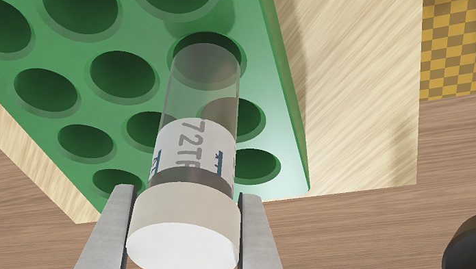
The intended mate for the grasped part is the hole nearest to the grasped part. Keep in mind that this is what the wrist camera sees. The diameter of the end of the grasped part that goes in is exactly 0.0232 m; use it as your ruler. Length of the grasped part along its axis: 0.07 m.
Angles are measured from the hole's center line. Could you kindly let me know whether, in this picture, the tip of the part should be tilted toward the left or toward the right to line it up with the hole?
The tip should be tilted toward the left.
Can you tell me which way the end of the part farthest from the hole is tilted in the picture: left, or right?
Left
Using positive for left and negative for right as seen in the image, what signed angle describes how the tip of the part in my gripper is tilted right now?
-2°
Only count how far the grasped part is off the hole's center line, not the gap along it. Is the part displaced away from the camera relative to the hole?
No
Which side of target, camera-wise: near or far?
Near.
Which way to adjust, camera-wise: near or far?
Far.
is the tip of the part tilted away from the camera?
yes
